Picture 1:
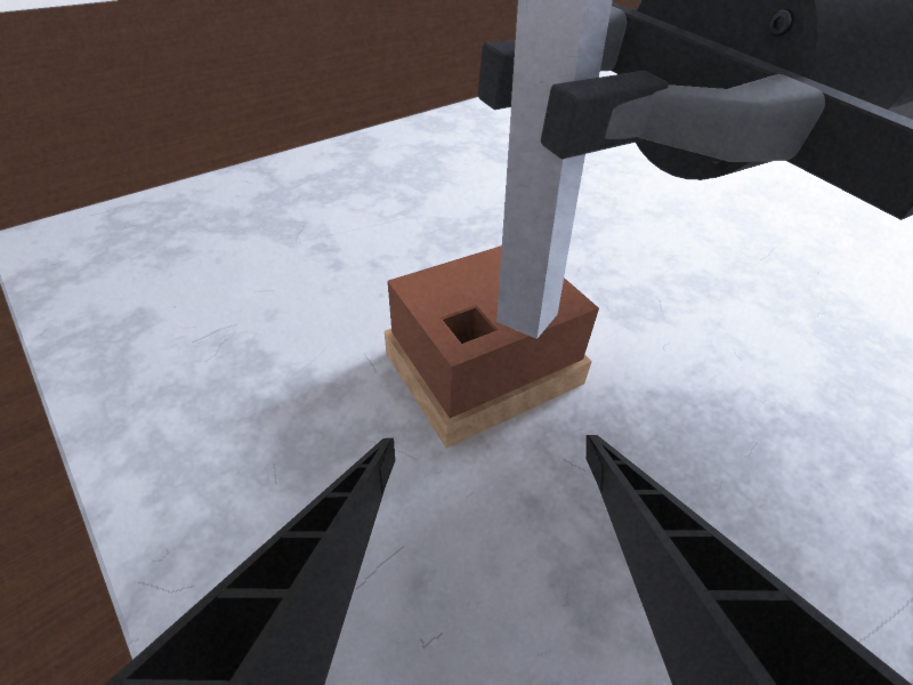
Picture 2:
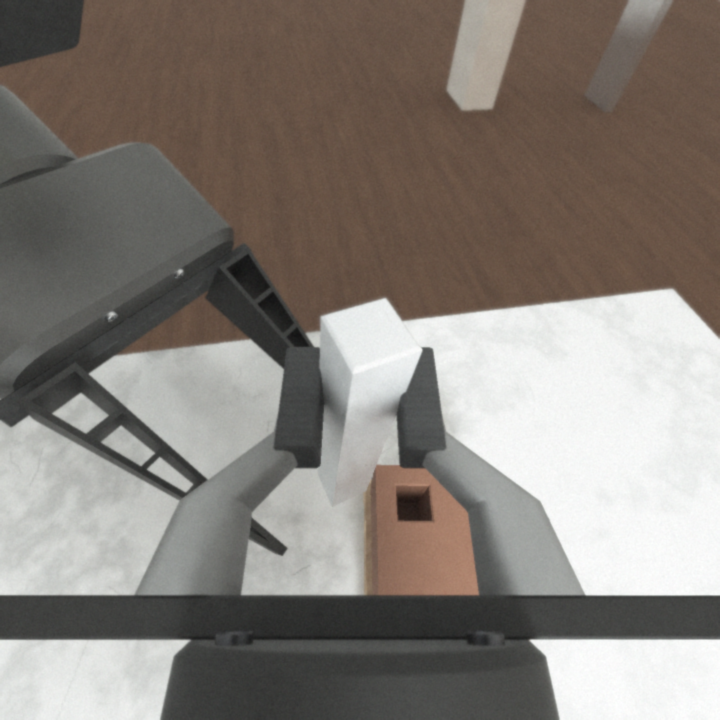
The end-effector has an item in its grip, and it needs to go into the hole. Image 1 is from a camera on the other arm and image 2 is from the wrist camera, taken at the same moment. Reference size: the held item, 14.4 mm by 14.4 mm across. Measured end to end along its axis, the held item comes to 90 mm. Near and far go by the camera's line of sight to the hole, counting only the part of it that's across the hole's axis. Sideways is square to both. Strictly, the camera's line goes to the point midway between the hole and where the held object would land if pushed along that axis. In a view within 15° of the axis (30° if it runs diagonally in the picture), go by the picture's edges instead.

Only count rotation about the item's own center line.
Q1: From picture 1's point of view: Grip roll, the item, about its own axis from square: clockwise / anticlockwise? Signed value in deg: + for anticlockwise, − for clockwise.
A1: 26

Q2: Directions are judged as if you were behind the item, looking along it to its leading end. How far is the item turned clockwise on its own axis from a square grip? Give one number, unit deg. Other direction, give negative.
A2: -26
